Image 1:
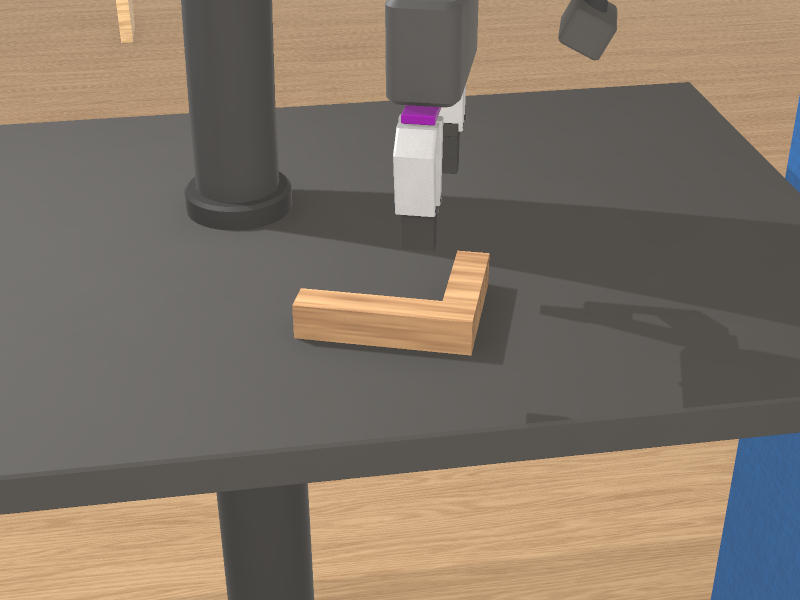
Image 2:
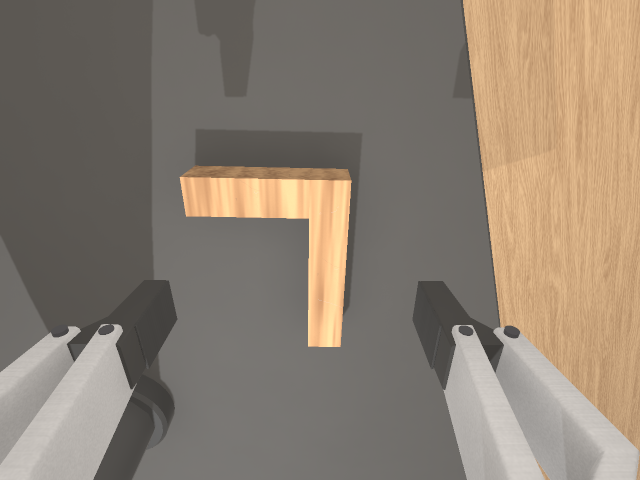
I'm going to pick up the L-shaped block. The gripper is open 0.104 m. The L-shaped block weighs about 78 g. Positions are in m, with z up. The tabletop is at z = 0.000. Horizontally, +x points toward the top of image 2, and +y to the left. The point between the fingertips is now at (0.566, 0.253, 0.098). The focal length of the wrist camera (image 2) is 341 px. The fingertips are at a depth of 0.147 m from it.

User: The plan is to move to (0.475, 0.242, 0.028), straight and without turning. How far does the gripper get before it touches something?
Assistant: All the way
